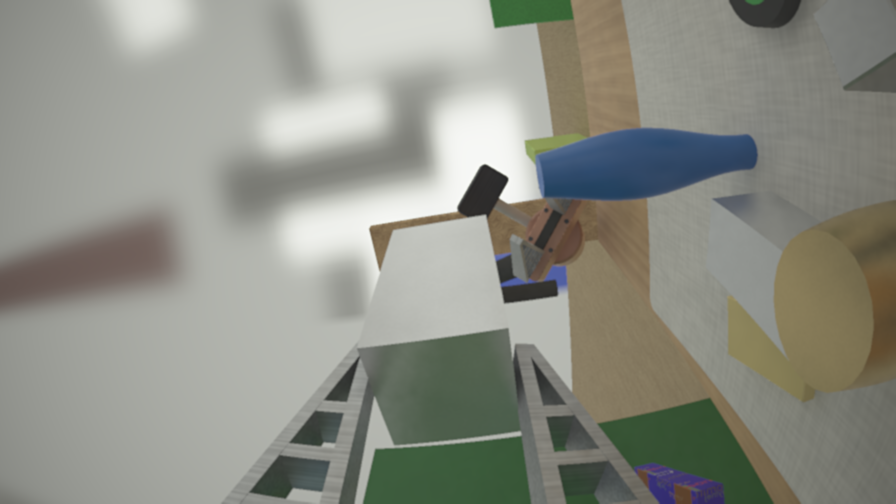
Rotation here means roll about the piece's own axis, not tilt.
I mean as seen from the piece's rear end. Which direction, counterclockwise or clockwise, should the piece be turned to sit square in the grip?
clockwise
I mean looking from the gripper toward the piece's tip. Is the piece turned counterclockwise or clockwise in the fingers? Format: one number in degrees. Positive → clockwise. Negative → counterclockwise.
-11
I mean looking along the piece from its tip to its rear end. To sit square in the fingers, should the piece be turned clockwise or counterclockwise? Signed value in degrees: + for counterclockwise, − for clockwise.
11
